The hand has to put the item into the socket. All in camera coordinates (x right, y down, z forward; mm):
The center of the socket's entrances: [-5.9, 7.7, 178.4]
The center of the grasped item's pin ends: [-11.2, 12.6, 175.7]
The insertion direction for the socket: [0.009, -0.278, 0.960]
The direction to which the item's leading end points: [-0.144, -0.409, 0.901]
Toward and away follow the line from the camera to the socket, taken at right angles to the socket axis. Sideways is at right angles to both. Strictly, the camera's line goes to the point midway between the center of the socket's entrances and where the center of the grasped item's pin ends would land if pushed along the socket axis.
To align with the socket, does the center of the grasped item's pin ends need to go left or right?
Right
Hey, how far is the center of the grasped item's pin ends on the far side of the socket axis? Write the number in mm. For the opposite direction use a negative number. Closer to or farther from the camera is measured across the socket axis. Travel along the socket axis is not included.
4.8
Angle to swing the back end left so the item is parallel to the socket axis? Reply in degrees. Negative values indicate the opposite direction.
10.0
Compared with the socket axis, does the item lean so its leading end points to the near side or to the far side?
Near side
